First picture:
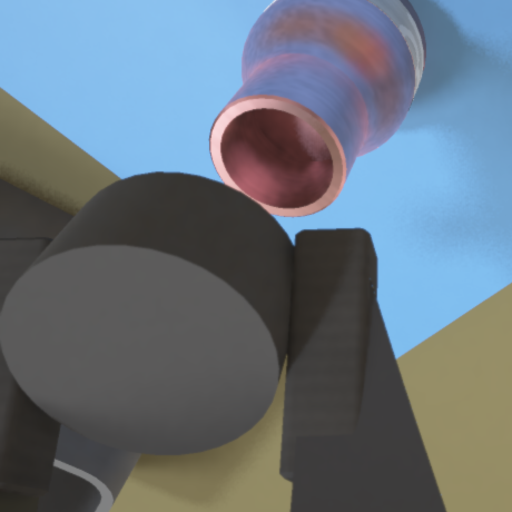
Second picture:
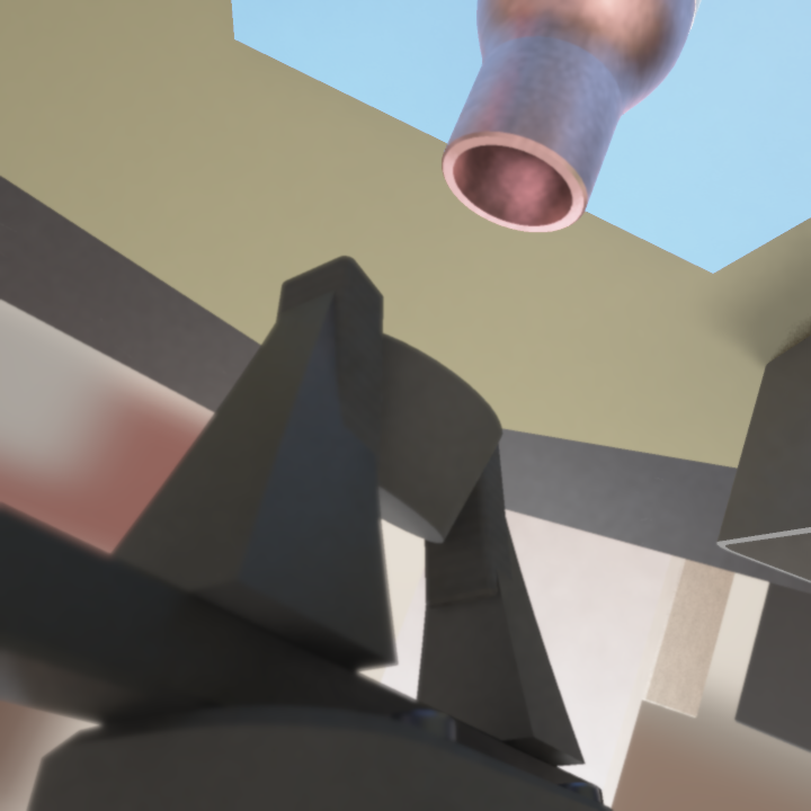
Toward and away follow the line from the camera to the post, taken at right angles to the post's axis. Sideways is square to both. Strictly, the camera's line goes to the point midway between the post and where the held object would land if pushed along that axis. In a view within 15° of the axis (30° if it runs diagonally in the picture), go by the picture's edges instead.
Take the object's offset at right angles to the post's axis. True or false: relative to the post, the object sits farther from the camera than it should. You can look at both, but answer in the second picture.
True

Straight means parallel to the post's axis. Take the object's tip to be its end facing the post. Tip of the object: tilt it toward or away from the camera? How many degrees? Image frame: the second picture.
Toward, 3°

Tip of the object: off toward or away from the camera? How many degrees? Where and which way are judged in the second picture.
Away, 3°

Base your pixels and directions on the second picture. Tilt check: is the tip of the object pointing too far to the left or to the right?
right

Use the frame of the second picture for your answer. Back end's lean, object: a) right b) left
b

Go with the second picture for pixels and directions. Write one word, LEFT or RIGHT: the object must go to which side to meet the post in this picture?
RIGHT
